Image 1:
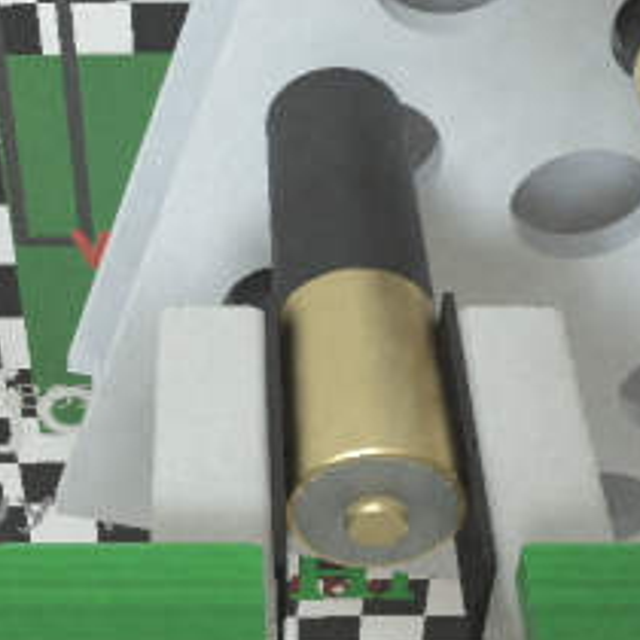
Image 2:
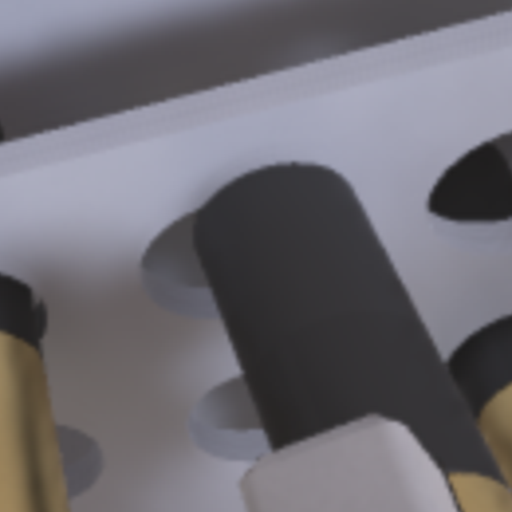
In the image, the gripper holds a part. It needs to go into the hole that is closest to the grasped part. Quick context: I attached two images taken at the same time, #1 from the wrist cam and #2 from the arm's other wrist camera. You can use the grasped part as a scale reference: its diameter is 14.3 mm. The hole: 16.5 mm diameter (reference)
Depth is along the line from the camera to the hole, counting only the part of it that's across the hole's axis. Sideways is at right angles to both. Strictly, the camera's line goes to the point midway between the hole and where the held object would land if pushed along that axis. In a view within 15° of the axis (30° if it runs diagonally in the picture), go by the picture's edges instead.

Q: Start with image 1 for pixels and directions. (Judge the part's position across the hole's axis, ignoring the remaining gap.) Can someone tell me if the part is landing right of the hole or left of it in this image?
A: It's landing left of it.

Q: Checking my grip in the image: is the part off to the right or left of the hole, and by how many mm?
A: Left, 3 mm

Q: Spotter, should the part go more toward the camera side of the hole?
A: No

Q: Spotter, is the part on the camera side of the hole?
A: Yes

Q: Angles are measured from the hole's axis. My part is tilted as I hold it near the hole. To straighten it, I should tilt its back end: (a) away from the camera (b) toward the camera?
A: a
